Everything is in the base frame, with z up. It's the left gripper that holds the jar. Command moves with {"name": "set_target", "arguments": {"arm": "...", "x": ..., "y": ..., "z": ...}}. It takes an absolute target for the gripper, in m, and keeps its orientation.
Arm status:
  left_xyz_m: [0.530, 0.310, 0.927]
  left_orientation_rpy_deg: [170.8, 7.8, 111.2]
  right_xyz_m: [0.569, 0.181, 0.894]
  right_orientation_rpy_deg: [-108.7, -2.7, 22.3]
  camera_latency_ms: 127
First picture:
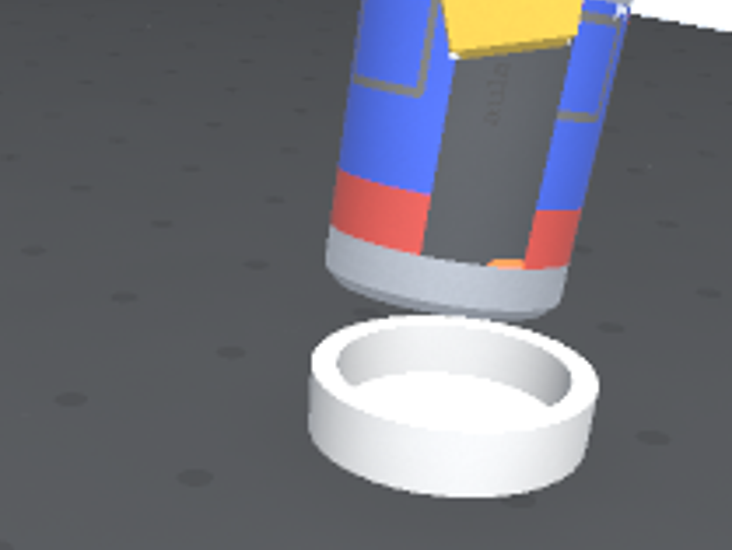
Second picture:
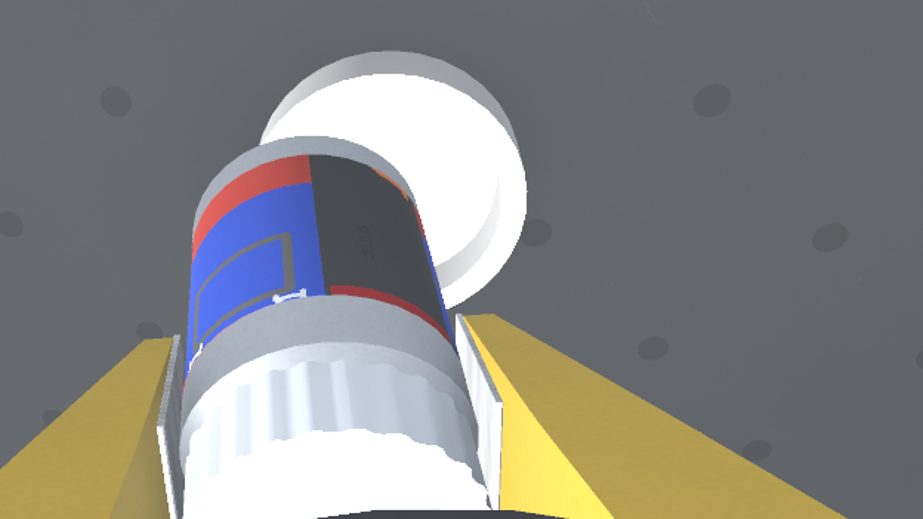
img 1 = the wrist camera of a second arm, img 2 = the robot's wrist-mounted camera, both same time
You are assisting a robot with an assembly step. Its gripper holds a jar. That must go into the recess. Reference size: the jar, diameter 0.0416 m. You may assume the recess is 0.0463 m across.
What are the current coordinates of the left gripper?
[0.530, 0.310, 0.927]
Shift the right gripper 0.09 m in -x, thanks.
{"name": "set_target", "arguments": {"arm": "right", "x": 0.479, "y": 0.181, "z": 0.894}}
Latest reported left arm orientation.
[170.8, 7.8, 111.2]
